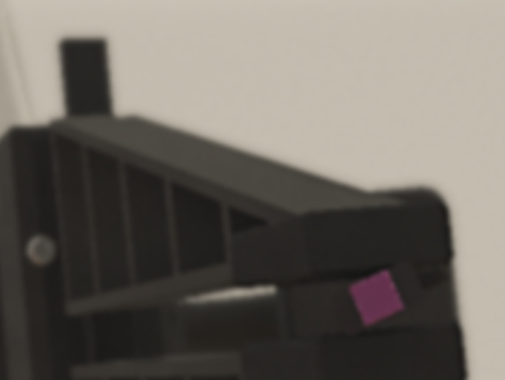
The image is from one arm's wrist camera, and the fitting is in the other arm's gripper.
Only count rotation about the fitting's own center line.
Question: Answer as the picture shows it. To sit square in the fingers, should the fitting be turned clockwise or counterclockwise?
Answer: clockwise

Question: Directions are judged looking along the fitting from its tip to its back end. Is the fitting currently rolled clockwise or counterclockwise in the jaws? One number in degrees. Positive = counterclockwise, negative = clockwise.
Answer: 18
